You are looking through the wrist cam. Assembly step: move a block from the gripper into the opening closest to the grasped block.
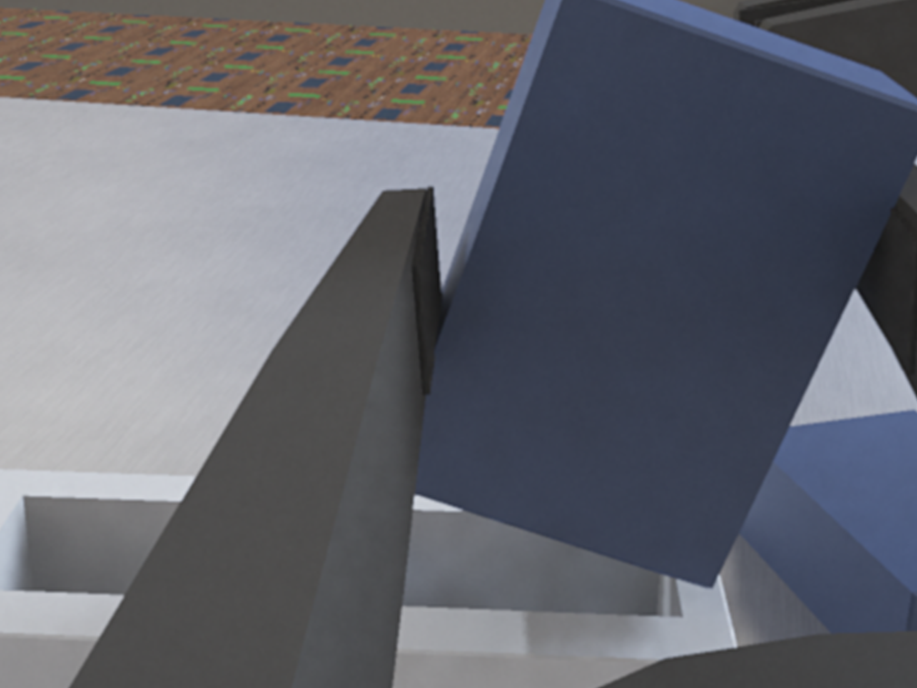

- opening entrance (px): (512, 559)
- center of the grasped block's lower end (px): (546, 495)
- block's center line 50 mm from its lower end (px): (679, 172)
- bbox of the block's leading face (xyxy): [389, 411, 705, 588]
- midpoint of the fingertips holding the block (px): (643, 234)
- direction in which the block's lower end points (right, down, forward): [-0.32, 0.88, 0.34]
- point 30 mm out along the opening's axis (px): (519, 373)
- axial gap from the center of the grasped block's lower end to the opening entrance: 11.9 mm

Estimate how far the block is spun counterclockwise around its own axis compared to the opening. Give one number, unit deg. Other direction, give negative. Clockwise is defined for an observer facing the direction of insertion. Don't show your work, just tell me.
0

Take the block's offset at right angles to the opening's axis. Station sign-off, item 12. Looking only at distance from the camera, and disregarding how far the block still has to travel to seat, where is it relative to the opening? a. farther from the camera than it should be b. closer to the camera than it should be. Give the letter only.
b

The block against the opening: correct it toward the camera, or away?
away

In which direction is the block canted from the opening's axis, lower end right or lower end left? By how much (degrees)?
left, 18°

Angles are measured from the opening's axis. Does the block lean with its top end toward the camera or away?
away

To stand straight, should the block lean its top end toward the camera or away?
toward

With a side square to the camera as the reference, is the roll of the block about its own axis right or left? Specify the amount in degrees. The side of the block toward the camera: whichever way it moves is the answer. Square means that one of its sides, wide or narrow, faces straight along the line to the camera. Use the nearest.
right, 12°
